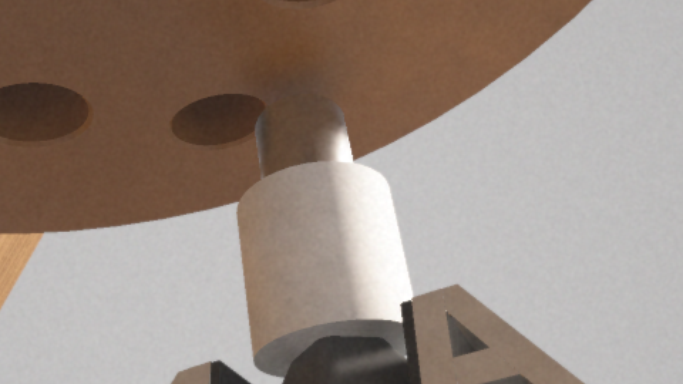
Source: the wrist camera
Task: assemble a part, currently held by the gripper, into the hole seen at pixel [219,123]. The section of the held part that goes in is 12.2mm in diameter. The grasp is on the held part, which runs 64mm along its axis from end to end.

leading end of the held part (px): [298, 122]
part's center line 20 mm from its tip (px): [320, 251]
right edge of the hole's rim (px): [267, 113]
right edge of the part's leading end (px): [341, 114]
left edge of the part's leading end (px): [257, 129]
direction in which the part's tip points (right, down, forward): [-0.11, -0.90, 0.41]
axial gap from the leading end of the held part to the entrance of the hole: 4.5 mm
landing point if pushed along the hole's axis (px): [292, 93]
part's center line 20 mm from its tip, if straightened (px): [331, 257]
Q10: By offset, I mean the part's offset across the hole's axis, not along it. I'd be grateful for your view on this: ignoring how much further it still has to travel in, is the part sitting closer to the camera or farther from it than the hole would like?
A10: closer
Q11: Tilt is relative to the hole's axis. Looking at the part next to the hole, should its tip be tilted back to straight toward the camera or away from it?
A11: Its tip should be tilted back toward the camera.
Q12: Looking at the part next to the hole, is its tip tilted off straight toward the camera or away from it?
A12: Its tip is tilted off away from the camera.
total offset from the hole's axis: 11.4 mm
